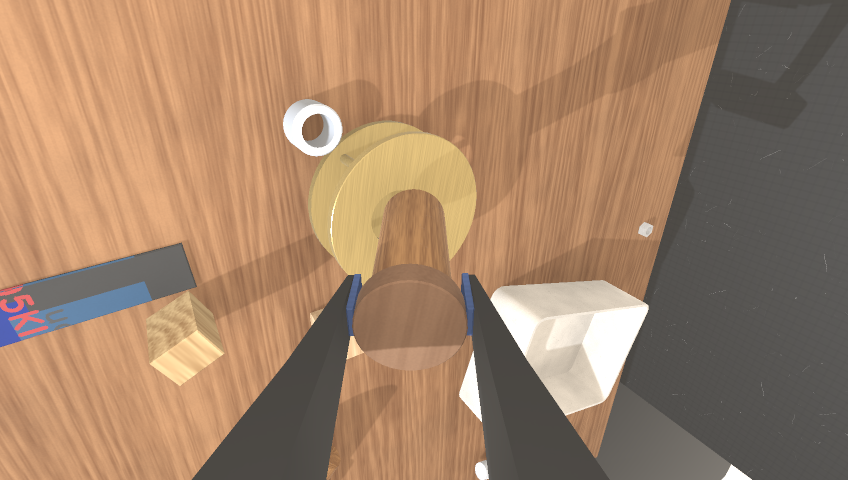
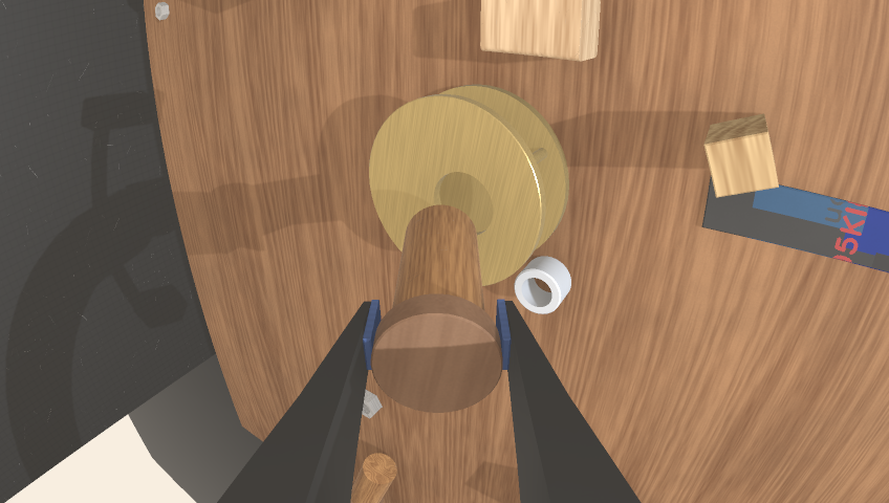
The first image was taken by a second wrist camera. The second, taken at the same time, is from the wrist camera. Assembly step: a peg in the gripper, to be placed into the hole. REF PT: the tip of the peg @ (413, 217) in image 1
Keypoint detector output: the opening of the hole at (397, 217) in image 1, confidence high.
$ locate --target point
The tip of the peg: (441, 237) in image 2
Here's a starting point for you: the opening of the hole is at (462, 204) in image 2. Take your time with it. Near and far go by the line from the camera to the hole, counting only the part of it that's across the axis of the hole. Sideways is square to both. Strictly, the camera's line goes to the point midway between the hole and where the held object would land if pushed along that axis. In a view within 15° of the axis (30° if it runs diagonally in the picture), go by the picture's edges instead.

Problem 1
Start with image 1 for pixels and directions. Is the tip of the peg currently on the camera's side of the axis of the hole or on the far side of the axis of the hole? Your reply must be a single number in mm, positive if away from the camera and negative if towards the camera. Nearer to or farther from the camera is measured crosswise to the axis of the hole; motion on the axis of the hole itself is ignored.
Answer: -5.9
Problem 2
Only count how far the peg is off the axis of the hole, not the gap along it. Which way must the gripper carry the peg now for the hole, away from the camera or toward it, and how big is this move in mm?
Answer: Away from the camera, 5.9 mm.
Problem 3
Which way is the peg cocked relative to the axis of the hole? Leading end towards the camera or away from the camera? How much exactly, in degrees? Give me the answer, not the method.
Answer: away, 24 degrees
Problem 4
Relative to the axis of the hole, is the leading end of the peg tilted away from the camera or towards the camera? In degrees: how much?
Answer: away, 24 degrees
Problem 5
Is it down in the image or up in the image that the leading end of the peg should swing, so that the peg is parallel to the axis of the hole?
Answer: down
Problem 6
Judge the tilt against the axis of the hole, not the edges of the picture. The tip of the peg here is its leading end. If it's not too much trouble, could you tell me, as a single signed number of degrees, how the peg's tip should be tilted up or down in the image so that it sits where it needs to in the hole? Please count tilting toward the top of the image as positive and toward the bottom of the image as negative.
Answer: -22°
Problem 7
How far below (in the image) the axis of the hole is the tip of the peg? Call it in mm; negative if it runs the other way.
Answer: -4.8
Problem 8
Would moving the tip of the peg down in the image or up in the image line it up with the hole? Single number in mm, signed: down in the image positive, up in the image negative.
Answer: +4.8
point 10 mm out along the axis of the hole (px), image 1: (406, 224)
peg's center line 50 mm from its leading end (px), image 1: (411, 275)
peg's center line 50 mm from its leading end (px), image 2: (438, 306)
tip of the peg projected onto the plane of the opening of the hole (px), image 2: (464, 221)
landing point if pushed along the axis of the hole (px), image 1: (395, 204)
